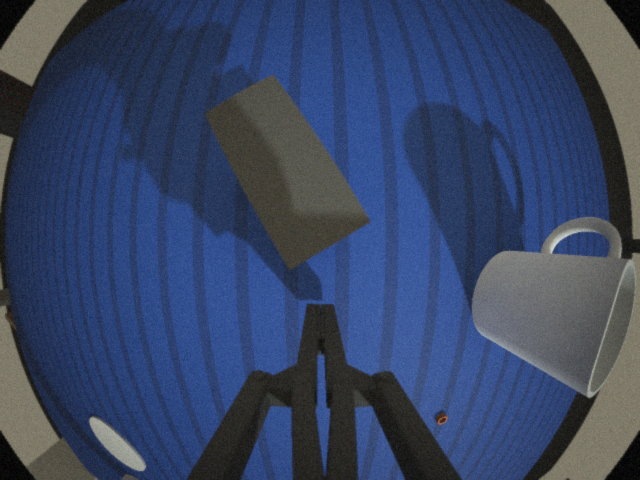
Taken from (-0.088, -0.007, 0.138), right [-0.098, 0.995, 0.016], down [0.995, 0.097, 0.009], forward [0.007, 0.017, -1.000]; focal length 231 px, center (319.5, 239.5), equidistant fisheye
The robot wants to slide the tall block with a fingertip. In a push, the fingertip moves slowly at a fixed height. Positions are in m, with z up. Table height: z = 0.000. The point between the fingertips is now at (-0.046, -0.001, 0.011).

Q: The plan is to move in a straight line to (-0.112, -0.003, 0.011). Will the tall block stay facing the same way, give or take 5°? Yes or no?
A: No

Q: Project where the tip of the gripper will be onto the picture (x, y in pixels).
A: (327, 194)

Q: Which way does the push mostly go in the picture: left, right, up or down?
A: up

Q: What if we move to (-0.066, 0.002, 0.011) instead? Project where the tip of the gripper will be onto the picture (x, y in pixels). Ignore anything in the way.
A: (329, 278)

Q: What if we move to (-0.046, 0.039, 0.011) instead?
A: (386, 315)
